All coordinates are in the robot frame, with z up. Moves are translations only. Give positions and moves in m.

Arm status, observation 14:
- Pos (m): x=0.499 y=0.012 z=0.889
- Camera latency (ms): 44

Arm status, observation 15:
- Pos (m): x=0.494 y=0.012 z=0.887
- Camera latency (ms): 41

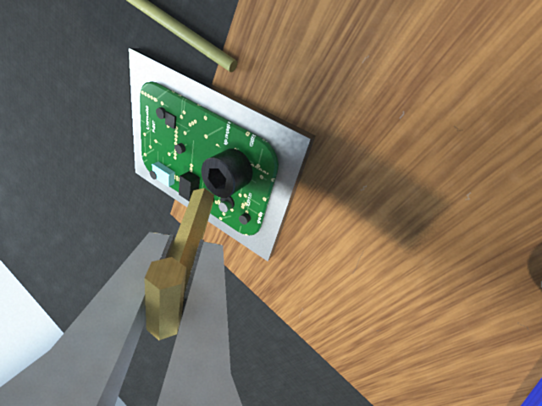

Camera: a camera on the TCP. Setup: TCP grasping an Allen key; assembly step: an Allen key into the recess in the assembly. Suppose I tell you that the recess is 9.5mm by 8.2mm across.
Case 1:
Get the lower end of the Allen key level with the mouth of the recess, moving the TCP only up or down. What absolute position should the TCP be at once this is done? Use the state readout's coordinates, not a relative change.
x=0.494 y=0.012 z=0.882

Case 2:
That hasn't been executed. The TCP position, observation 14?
x=0.499 y=0.012 z=0.889
